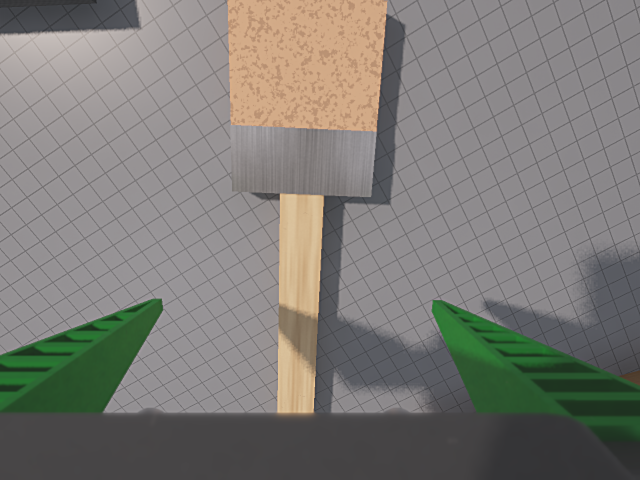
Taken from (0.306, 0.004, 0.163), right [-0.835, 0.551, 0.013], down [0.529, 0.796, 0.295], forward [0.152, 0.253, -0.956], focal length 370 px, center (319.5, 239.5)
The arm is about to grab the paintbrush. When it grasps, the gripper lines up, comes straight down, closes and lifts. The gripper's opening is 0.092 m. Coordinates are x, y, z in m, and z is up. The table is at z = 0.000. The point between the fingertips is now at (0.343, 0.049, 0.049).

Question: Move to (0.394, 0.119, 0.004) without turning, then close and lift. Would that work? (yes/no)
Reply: yes

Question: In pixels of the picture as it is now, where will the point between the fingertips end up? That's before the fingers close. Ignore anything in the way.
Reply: (296, 412)

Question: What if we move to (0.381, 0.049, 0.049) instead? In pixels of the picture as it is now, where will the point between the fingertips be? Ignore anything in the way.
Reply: (211, 357)

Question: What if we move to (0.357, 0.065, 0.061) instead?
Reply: (288, 380)

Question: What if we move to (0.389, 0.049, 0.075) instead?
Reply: (164, 425)

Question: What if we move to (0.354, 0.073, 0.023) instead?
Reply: (311, 331)
